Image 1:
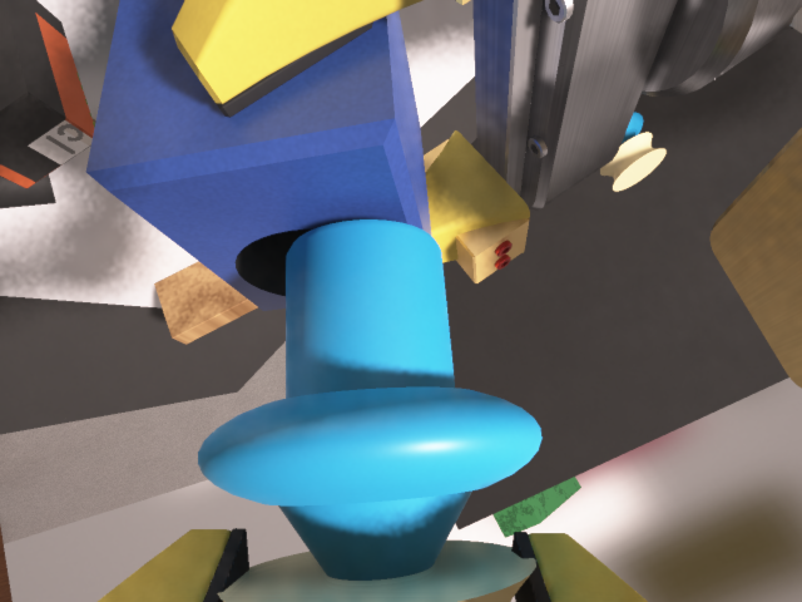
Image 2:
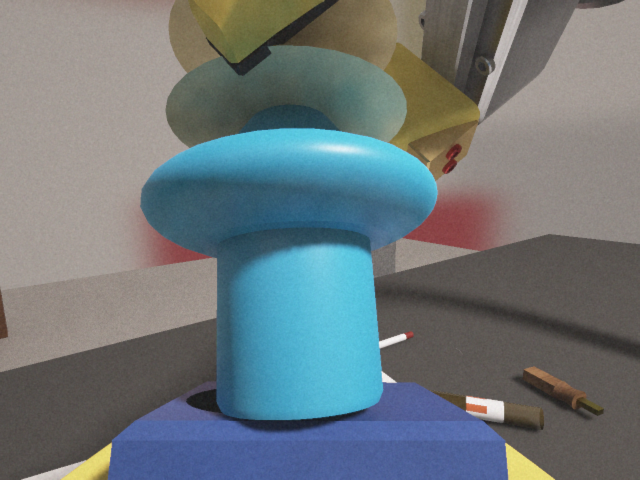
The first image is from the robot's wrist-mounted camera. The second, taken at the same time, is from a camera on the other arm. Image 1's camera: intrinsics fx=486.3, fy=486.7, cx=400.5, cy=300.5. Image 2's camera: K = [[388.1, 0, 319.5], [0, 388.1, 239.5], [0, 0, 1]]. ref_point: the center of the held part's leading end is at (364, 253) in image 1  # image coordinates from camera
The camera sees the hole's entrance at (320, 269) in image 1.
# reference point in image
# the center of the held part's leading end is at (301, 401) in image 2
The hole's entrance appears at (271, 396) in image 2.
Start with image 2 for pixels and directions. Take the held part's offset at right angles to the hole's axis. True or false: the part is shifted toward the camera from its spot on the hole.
True
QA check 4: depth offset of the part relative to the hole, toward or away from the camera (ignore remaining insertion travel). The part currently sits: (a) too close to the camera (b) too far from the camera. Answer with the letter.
a
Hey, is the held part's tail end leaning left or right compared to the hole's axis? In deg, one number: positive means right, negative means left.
-4
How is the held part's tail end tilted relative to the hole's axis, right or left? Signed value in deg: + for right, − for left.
-4
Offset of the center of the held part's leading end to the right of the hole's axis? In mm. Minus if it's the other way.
5.2
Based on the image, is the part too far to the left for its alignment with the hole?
No
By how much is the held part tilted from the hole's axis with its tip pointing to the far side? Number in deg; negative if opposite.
-1
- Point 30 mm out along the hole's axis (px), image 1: (321, 430)
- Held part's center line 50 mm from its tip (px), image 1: (380, 569)
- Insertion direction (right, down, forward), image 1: [-0.07, -0.93, 0.36]
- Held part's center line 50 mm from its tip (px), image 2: (289, 125)
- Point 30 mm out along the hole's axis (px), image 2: (276, 241)
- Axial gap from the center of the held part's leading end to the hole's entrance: 1.0 mm
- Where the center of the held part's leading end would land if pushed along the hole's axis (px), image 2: (301, 407)
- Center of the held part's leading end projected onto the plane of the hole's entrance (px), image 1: (364, 248)
